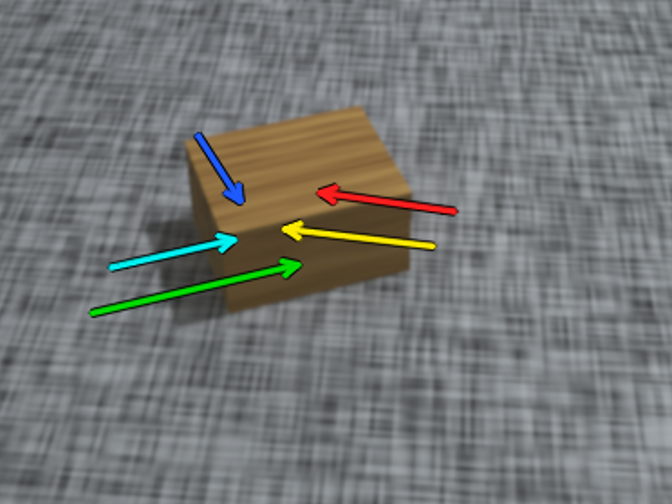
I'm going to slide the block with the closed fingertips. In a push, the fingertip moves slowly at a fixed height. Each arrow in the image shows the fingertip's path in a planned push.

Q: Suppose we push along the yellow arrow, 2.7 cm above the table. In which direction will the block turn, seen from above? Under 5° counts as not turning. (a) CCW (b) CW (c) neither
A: b
